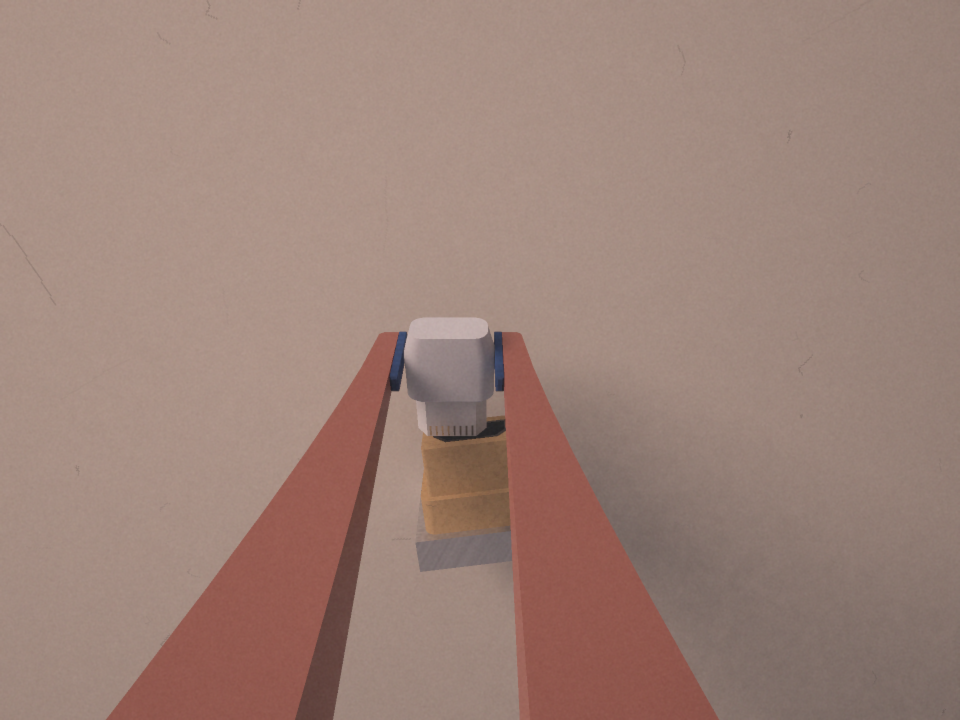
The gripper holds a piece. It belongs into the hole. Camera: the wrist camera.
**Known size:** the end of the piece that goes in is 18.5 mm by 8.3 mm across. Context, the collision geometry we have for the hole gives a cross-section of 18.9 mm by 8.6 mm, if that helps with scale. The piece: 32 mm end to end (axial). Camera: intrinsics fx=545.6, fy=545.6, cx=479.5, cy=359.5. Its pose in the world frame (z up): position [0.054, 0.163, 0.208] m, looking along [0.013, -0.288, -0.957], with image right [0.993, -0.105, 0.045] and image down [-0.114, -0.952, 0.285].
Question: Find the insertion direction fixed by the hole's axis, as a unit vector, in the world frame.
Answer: [0.00, -1.00, 0.00]
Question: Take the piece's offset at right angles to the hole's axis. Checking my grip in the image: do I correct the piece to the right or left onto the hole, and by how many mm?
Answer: Right, 4.9 mm
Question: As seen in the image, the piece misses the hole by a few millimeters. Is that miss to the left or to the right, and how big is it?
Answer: To the left, 4.9 mm
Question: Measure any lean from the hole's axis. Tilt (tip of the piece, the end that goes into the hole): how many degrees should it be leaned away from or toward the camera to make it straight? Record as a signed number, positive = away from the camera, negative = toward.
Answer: -19°
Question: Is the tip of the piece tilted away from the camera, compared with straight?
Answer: Yes
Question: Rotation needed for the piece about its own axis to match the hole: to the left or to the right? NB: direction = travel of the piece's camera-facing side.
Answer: right
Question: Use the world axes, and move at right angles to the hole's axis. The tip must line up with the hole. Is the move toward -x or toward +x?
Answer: +x
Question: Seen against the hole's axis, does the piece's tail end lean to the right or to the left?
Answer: right
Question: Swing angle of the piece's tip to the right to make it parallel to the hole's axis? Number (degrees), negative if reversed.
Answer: 4
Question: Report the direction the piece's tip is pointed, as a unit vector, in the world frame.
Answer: [-0.08, -0.94, -0.33]
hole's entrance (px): [471, 431]
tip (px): [452, 426]
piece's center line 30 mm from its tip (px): [448, 334]
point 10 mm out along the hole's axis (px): [467, 397]
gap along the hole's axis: 2.1 mm
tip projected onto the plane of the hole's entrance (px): [453, 433]
